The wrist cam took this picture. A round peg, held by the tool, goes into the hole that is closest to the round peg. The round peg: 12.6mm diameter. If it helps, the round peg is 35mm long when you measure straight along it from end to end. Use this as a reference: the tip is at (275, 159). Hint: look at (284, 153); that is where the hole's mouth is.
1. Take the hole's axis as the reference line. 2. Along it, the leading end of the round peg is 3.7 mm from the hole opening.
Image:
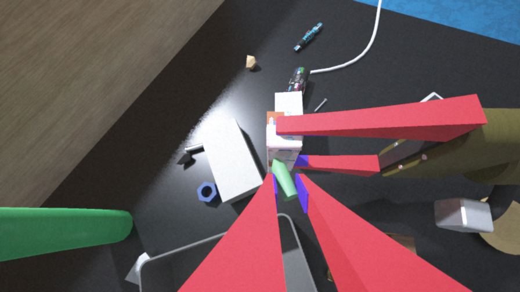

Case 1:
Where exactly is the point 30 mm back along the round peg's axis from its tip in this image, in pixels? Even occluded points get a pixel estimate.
(288, 191)

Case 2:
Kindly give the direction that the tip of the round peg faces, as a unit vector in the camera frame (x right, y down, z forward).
[-0.31, -0.80, 0.51]

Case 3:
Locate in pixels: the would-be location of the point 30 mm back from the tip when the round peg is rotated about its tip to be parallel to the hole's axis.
(275, 195)

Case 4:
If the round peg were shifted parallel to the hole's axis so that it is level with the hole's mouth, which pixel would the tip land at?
(275, 155)

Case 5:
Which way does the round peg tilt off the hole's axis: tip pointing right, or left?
Left

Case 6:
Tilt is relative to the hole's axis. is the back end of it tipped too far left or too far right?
right

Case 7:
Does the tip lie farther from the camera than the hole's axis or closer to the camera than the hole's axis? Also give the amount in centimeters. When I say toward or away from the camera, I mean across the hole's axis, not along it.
Can't tell exactly from this view: probably between 0.2 cm closer and 1.0 cm farther. I'd look again from closer, or from another side.

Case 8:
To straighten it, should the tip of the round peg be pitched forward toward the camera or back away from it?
The tip should be pitched forward toward the camera.

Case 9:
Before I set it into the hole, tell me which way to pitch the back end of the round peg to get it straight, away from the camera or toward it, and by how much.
Away from the camera by 10.2°

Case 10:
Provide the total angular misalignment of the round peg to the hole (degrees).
22.5°
